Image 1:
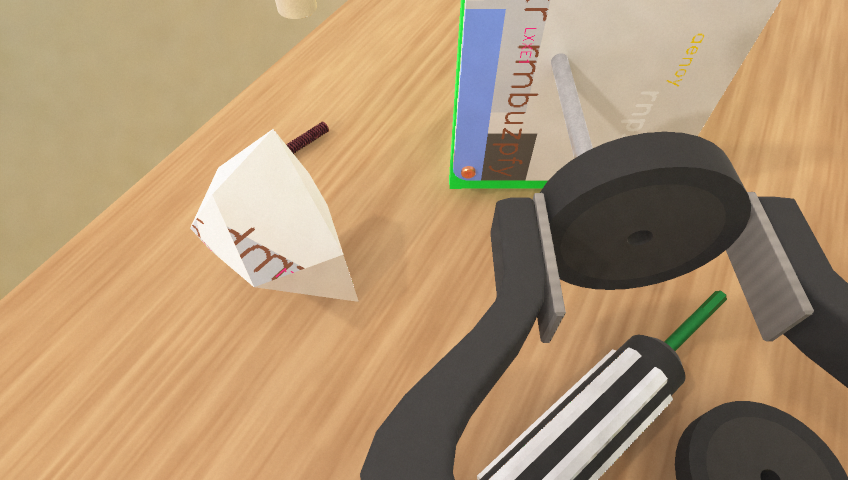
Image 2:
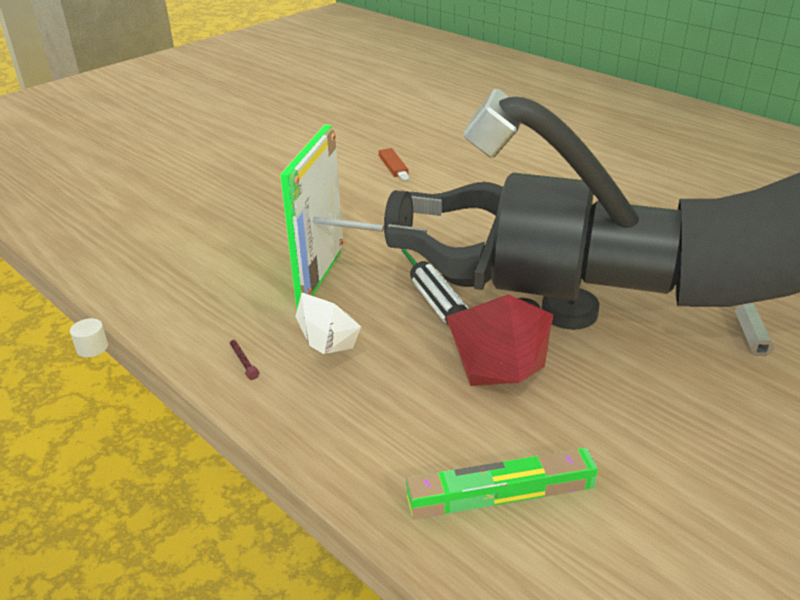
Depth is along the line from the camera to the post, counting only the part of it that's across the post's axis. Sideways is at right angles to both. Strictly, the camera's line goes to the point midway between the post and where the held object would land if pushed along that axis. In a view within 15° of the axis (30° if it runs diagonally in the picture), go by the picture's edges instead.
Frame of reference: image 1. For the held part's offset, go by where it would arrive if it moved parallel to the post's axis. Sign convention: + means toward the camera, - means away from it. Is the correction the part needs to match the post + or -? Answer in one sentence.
The correction is -.

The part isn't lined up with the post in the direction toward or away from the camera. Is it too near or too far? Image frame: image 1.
Too near

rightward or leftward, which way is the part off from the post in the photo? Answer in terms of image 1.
rightward

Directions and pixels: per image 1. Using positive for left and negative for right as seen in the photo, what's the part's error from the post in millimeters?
-6 mm

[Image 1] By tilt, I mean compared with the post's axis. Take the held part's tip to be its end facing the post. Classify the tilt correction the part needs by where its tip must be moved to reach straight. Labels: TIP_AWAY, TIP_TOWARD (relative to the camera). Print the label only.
TIP_TOWARD

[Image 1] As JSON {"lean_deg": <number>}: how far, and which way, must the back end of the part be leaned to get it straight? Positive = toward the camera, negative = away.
{"lean_deg": -2}

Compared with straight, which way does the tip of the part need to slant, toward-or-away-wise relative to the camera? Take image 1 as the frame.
Toward the camera
